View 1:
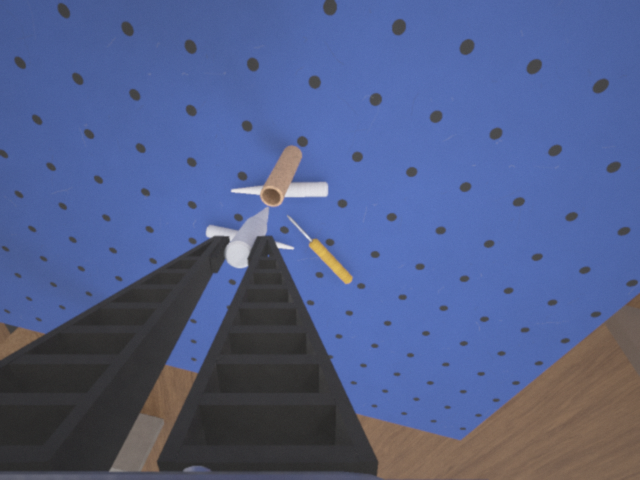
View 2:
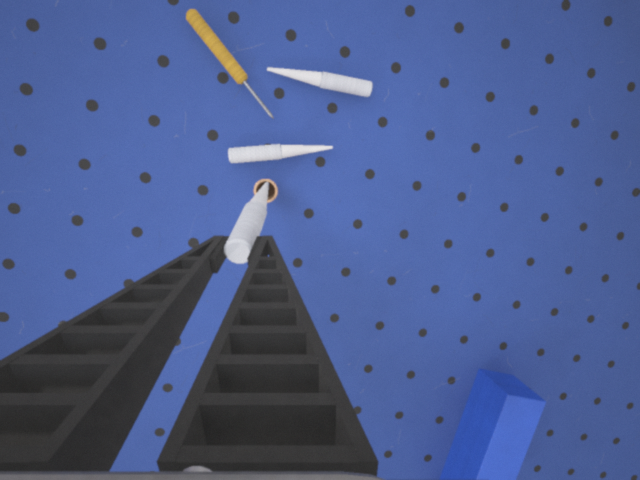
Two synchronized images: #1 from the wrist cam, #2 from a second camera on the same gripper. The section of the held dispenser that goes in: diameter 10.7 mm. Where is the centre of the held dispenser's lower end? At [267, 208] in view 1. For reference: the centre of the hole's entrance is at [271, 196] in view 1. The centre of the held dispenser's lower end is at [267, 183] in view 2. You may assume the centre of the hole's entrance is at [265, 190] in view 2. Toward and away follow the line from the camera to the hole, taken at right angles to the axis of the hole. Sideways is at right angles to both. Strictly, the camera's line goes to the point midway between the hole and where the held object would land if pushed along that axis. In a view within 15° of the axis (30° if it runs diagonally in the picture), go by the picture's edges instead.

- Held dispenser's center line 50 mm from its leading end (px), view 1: [253, 231]
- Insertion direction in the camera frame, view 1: [0.14, -0.60, 0.79]
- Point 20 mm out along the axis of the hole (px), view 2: [265, 191]
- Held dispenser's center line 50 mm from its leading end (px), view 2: [253, 217]
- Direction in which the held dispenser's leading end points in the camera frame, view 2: [0.01, -0.48, 0.88]
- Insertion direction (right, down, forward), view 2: [-0.14, -0.17, 0.98]
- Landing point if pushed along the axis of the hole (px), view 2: [267, 183]
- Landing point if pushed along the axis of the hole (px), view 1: [270, 203]

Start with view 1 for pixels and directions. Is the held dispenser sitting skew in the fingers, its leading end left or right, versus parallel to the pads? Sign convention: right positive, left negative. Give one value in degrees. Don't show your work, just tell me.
0

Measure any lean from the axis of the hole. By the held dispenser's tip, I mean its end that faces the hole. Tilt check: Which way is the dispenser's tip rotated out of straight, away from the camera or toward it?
The tip is rotated 21° away from the camera.

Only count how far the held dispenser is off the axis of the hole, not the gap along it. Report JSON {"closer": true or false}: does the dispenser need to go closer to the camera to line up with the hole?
{"closer": true}

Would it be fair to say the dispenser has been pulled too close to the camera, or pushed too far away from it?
pushed
